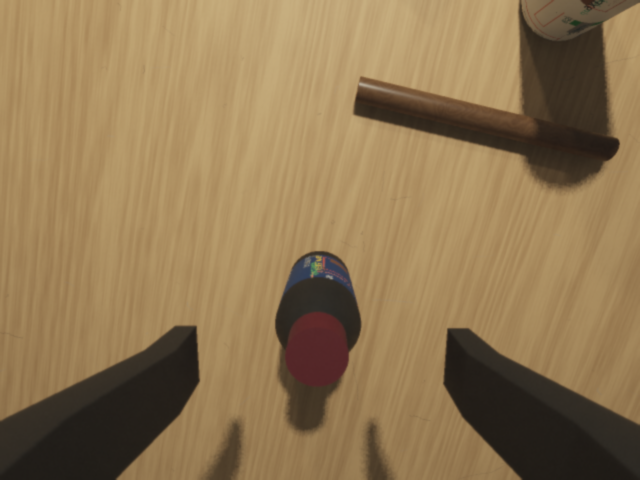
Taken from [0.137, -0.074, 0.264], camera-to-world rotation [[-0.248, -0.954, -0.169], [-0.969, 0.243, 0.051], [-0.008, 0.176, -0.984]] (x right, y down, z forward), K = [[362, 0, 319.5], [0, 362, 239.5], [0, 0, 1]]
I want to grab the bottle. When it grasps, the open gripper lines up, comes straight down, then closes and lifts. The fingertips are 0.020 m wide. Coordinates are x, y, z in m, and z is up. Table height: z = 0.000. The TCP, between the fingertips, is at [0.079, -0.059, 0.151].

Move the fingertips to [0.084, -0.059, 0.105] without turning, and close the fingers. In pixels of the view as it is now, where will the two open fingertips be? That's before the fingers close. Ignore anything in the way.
[227, 296] and [408, 298]

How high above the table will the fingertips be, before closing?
0.105 m

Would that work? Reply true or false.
false

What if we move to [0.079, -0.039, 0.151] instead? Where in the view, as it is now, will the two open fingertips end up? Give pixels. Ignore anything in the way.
[142, 367] and [387, 369]

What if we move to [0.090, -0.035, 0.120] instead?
[159, 308] and [357, 309]

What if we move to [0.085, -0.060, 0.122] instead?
[220, 308] and [421, 310]
